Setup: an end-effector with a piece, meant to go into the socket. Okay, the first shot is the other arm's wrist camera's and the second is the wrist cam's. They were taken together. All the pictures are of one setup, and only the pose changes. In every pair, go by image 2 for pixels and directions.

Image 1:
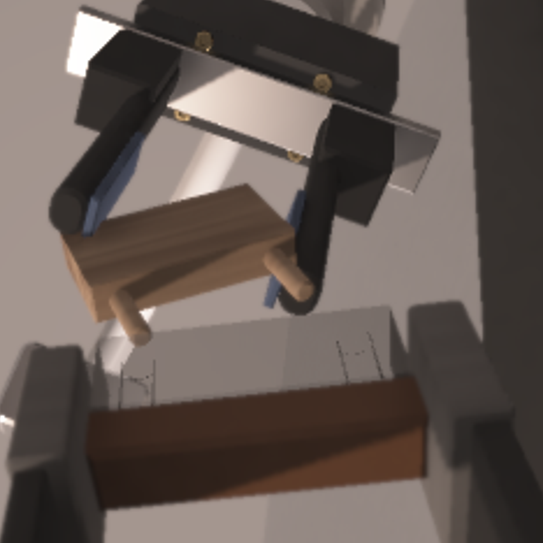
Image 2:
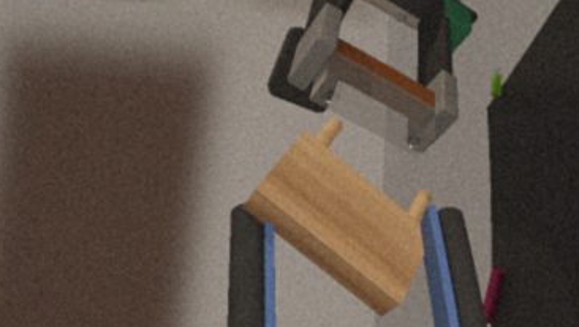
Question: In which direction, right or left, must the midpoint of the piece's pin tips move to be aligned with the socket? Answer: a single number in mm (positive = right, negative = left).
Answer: -3
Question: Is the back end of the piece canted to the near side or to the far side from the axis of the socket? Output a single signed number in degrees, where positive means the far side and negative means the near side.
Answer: -9
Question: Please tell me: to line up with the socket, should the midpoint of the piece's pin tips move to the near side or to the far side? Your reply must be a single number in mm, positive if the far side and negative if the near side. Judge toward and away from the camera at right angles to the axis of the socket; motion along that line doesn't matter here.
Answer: 12
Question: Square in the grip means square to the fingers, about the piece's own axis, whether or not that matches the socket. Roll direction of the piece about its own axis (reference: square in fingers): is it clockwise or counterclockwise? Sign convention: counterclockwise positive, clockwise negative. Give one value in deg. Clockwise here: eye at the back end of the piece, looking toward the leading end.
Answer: -26
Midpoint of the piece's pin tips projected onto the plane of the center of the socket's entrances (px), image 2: (387, 90)

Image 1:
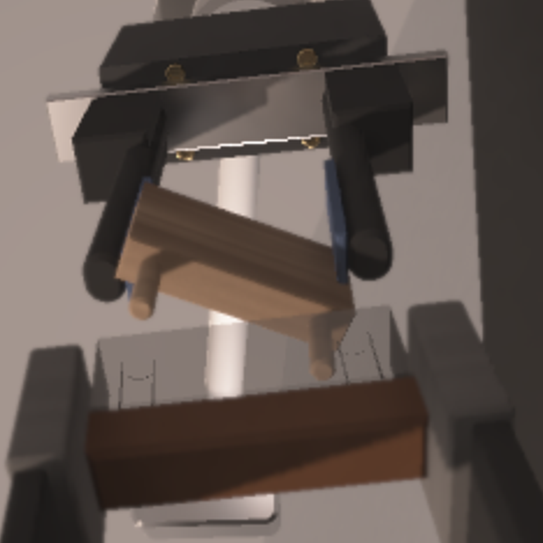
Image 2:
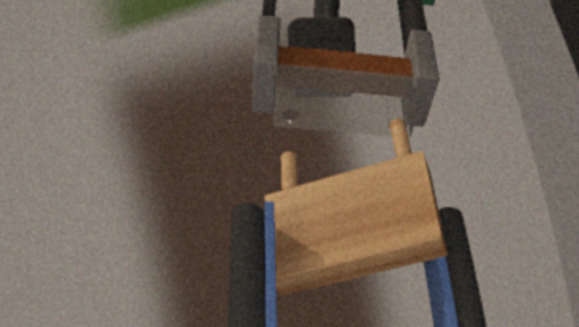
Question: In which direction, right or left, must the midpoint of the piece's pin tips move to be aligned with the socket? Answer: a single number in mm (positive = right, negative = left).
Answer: 1
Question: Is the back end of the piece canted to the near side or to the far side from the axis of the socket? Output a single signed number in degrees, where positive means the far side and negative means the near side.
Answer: -3
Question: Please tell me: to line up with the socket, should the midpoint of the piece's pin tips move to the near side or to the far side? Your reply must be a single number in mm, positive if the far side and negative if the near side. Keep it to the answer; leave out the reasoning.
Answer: 7
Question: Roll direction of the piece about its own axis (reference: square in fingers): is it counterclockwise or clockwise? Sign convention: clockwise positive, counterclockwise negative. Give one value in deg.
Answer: -26
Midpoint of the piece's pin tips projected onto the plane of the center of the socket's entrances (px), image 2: (341, 103)

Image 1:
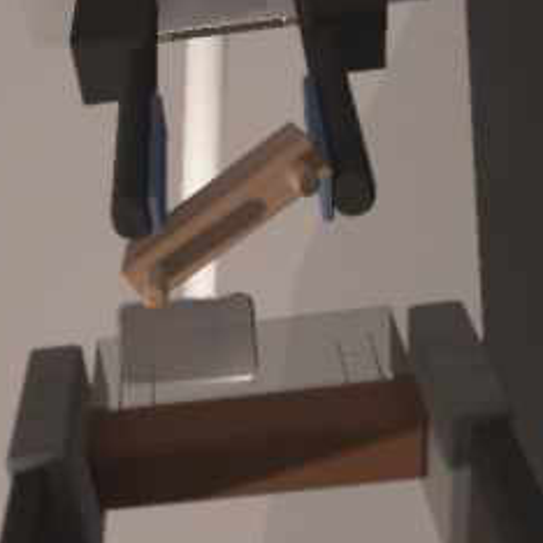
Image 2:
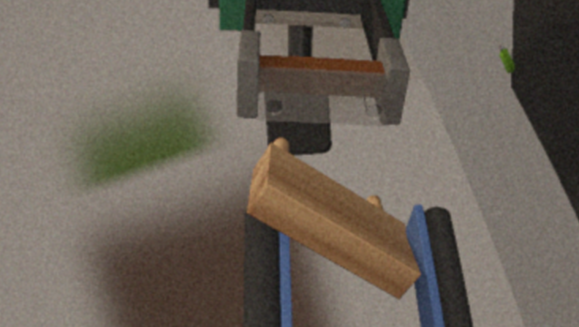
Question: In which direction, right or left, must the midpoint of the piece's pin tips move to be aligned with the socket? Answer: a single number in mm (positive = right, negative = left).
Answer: 1
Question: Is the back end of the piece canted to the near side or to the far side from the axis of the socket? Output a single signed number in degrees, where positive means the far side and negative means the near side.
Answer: -15
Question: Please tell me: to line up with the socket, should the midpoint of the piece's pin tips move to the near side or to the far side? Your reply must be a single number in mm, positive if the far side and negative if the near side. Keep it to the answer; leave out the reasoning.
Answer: -4
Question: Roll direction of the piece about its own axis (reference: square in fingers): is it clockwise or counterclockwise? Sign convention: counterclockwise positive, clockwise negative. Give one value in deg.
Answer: -30
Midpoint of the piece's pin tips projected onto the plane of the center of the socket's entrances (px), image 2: (322, 119)

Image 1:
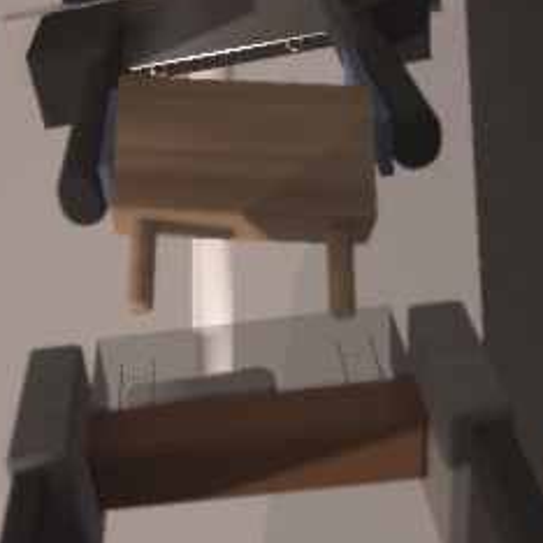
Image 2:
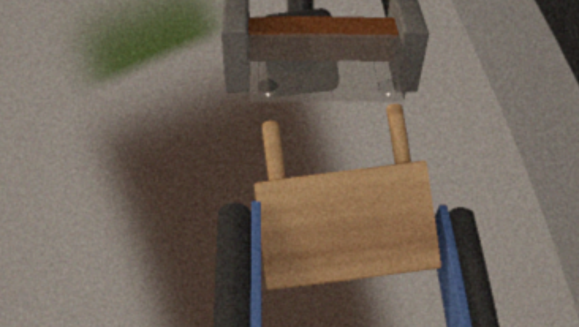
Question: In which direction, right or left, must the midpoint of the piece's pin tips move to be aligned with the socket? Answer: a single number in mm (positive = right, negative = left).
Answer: 0
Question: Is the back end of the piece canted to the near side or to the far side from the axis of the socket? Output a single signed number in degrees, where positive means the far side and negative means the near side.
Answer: 33
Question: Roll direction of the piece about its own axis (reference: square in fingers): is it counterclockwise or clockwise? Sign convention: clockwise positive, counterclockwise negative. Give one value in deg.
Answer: -10
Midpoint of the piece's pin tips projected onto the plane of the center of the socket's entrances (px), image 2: (328, 86)

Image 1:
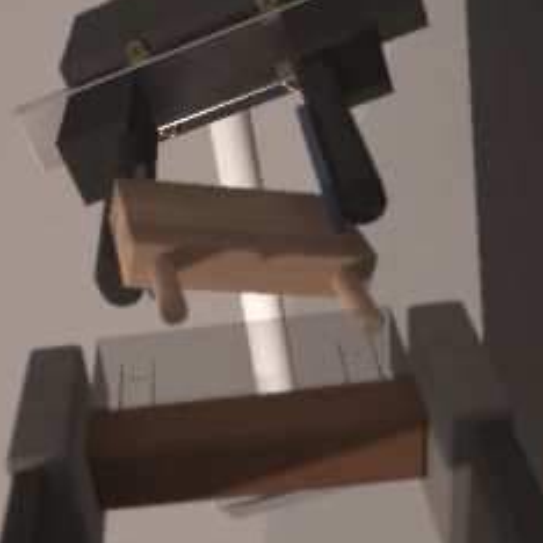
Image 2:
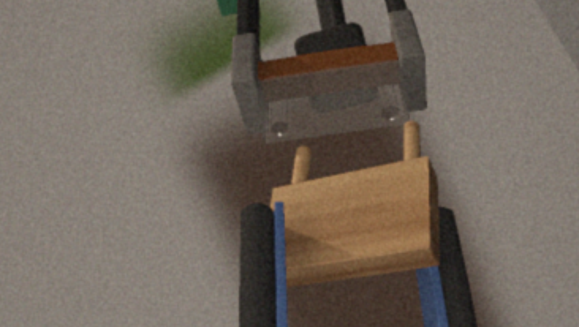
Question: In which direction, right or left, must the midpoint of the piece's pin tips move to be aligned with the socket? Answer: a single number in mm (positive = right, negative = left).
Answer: -5
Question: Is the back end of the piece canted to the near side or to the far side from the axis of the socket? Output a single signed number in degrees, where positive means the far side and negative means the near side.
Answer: 1
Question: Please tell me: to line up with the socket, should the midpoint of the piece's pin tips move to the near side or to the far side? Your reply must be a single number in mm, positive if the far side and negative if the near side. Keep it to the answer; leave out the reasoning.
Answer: 0
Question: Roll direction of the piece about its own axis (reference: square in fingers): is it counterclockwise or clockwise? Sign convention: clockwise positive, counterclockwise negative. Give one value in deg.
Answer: -30
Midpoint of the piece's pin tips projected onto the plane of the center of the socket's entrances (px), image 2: (353, 117)

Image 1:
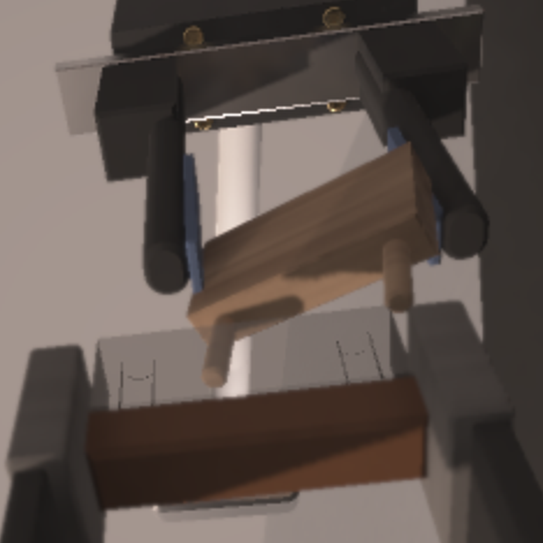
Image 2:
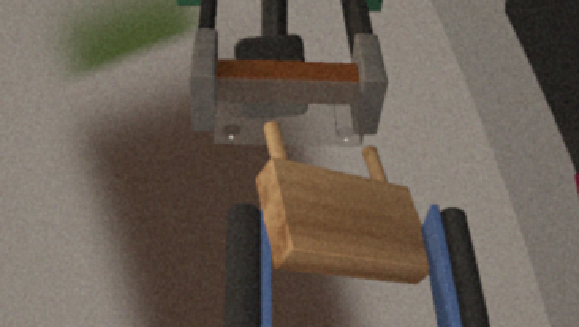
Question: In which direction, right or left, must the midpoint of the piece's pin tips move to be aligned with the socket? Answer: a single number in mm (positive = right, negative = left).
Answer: -9
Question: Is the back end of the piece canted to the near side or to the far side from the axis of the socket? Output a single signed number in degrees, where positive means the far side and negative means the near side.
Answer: 3
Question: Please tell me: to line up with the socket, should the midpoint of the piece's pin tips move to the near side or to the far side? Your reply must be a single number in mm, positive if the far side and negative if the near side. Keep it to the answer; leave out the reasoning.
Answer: 1
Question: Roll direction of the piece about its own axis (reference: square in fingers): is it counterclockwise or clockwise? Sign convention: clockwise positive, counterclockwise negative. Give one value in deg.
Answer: 26
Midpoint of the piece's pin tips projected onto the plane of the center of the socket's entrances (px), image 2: (321, 126)
